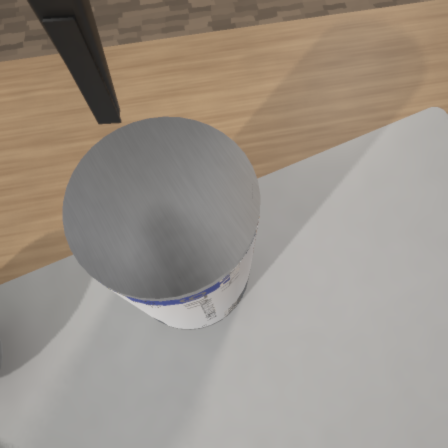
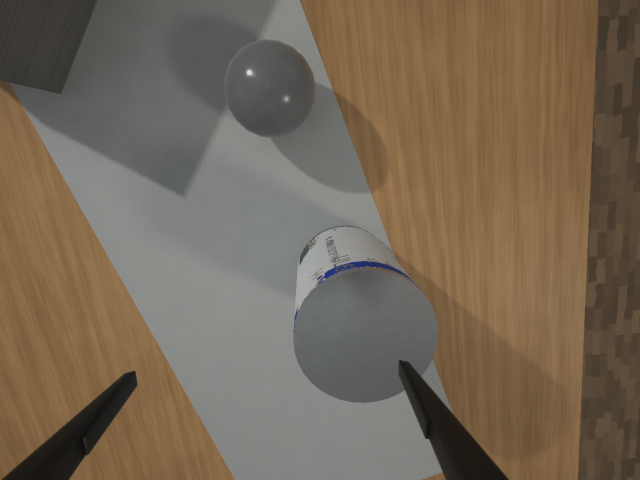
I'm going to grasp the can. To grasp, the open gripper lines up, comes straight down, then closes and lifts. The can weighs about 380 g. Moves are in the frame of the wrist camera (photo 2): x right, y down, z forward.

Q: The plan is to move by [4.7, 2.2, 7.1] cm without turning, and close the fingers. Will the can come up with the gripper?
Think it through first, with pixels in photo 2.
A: Open fingertips: [276, 371] and [453, 364]
Their height above the table: 8.7 cm
Way in: clear.
The fingers overlap it by 2.3 cm from their tips.
They meet a corner or a slope.
That's too steep for friction to hold.
Answer: No.
